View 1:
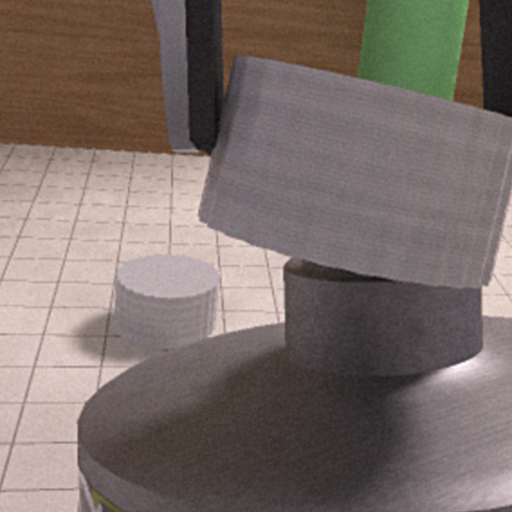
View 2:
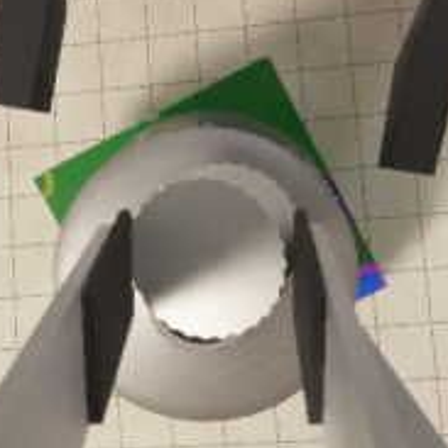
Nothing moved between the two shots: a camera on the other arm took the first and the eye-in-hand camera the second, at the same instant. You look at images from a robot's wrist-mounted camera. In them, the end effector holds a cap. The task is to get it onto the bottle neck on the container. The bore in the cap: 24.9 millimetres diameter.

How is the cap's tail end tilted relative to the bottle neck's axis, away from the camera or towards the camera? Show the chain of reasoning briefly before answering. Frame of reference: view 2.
Leading end at x=228, y=236
10 mm back along its center line: x=214, y=249
If it were straight, that would be at x=227, y=249
The difference has a component of 1.8 px away from the camera
At about 5.02 px/mm, that's 1.8 / 5.02 = 0.4 mm
Its tail end leans asin(0.4 / 10) = 2° that way, so its leading end points towards the camera
So: Away
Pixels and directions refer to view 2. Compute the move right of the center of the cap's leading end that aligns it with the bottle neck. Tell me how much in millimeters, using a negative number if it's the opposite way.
-4.0
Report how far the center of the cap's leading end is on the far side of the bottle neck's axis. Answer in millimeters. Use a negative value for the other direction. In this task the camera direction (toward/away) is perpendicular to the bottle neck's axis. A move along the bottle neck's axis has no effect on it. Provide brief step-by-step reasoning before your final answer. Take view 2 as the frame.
View 2: leading end at x=228, y=236, bottle neck at x=202, y=300
View 1: leading end at x=345, y=247, bottle neck at x=382, y=258
Let g be the gap along the axis, d the offset away from view 2's camera, and s the offset to the right in view 2
s ≈ 4.0 mm
In view 2 it looks -13.5 mm out along the axis: 0.32 g + 0.95 d - 0.03 s = -13.5
In view 1 it looks 1.3 mm out along the axis: 0.98 g + 0.18 d = 1.3
Solving: g = 4.2 mm, d = -15.5 mm
So: -15.5
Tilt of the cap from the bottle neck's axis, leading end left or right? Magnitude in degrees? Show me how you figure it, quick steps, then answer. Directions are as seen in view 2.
Leading end at x=228, y=236
10 mm back along its center line: x=214, y=249
If it were straight, that would be at x=227, y=249
The difference has a component of 13.1 px left
At about 5.19 px/mm, that's 13.1 / 5.19 = 2.5 mm
Its tail end leans asin(2.5 / 10) = 14° that way, so its leading end points right
So: 14° right
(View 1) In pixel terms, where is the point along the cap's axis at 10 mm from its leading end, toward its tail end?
x=367, y=153
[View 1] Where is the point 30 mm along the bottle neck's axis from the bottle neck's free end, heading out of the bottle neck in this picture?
x=376, y=9
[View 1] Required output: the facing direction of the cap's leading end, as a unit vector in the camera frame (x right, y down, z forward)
[-0.23, 0.97, 0.00]
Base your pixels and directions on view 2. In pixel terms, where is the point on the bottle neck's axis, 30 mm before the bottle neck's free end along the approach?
x=194, y=356
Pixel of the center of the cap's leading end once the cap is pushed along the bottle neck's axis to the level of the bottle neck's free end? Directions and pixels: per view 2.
x=228, y=231
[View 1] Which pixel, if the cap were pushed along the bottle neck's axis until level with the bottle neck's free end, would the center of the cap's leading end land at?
x=346, y=285
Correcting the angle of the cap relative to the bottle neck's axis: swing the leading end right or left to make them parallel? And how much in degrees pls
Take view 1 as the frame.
15° right
